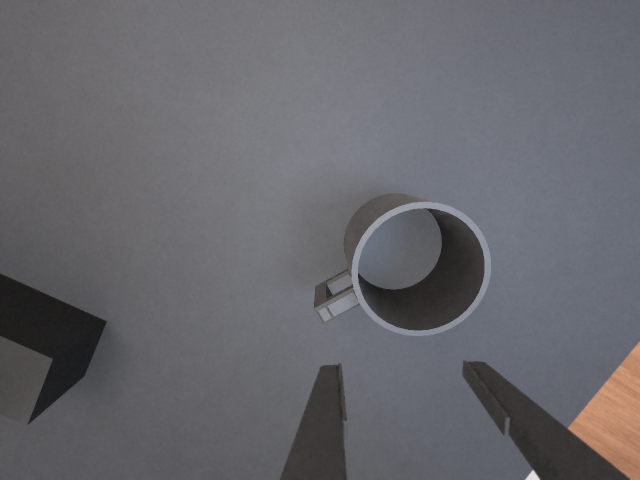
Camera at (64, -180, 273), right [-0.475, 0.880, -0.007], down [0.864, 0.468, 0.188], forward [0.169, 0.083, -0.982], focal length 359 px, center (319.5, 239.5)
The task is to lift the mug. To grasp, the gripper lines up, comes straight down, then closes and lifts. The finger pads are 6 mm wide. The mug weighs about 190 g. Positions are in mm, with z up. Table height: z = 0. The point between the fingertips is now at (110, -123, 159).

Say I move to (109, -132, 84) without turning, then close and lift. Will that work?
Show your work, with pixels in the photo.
Open fingertips: (321, 288) and (397, 285)
Their height above the table: 84 mm
Way in: clear.
Between the pads: nothing. They close 6 mm short of it.
Answer: No

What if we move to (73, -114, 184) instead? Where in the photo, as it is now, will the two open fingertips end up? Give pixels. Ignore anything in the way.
(447, 324) and (607, 320)

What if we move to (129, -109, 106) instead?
(343, 356) and (426, 354)

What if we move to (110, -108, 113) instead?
(363, 332) and (452, 330)

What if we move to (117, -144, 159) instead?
(280, 361) and (401, 358)

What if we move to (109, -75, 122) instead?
(431, 369) and (523, 367)

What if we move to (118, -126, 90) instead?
(323, 310) and (401, 308)

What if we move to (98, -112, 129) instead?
(374, 320) and (472, 317)
